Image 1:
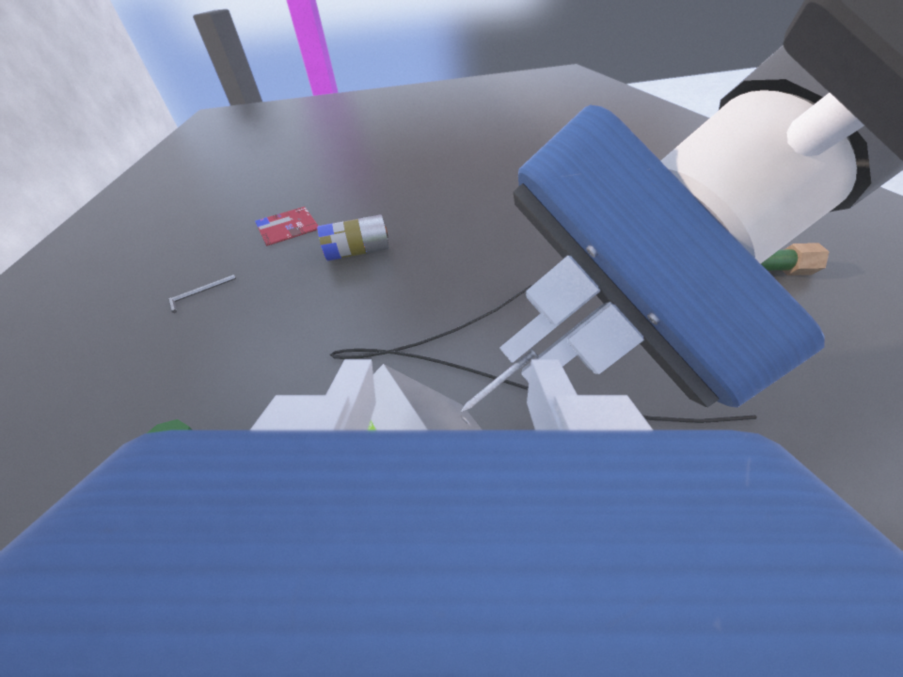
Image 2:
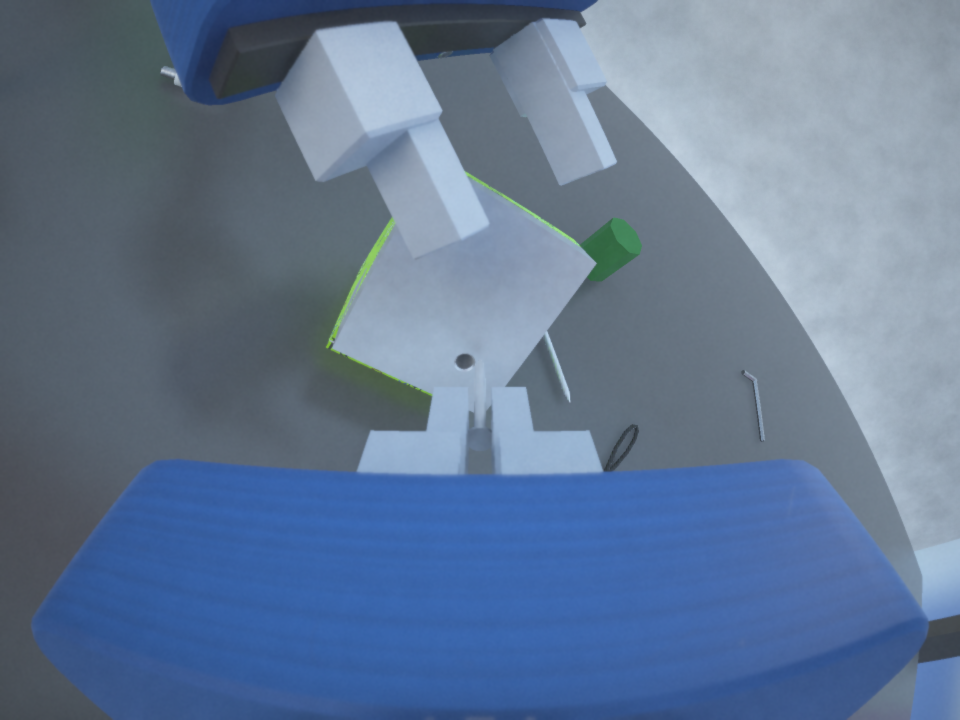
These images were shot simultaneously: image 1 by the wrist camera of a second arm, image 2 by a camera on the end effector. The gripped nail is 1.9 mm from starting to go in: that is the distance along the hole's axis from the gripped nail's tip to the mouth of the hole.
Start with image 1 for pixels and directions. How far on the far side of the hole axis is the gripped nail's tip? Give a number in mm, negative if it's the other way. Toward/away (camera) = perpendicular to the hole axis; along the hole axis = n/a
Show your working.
Image 1: tip at (460, 411), hole at (465, 420)
Image 2: tip at (479, 359), hole at (464, 362)
Let g be the gap along the axis, d the offset away from image 1's camera, and s the offset to the right in image 1
s ≈ -4.7 mm
In image 1 it looks 1.4 mm out along the axis: 0.98 g + 0.21 d = 1.4
In image 2 it looks -0.2 mm out along the axis: 0.52 g + 0.84 d - 0.14 s = -0.2
Solving: g = 1.9 mm, d = -2.2 mm
=> -2.2
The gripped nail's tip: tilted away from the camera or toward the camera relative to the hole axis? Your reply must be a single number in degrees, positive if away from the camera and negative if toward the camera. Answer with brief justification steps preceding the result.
If it were straight, the gripped nail would be seen about 78° from end-on
It's seen about 73° from end-on
Its rear end leans 78 - 73 = 5° toward the camera, so its tip points away from the camera
=> 5
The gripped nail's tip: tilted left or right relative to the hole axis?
left
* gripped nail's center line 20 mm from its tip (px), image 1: (493, 385)
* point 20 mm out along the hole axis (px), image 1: (495, 391)
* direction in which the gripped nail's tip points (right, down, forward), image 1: [-0.74, 0.64, 0.19]
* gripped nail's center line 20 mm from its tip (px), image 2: (479, 390)
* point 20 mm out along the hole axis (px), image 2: (470, 398)
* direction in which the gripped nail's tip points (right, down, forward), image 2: [0.00, -0.43, 0.90]
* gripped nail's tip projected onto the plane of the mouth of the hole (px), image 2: (479, 356)
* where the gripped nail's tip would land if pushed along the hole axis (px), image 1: (458, 414)
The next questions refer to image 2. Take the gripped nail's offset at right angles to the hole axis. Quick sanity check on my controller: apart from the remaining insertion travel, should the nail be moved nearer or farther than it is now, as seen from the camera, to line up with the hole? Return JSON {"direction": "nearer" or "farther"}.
{"direction": "farther"}
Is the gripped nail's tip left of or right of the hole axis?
right
